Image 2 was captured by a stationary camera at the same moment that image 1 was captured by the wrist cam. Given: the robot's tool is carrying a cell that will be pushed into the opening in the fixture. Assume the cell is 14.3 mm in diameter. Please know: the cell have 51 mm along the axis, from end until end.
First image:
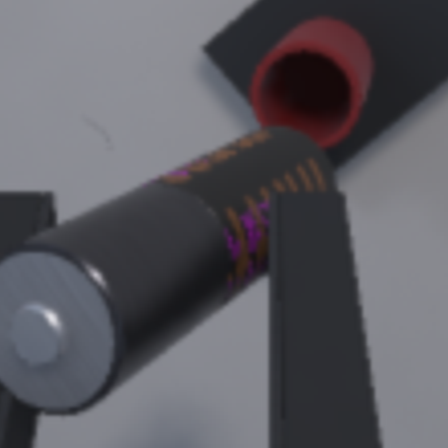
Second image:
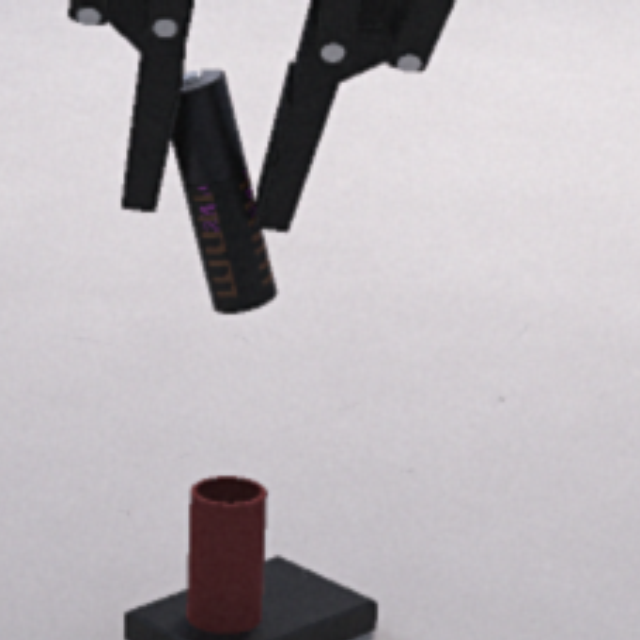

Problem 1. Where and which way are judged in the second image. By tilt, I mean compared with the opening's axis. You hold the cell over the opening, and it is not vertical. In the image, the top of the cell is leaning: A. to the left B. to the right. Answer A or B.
A
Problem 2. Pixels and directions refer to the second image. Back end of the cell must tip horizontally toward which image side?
Right
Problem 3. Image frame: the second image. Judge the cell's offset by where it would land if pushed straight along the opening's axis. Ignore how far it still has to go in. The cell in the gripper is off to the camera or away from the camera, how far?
To the camera, 2.4 mm.
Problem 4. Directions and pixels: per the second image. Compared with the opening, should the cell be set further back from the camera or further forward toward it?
Further back
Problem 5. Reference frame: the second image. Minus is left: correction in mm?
-2.2 mm
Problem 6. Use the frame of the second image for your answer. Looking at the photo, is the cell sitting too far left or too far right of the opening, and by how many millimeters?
Too far right, 2.2 mm
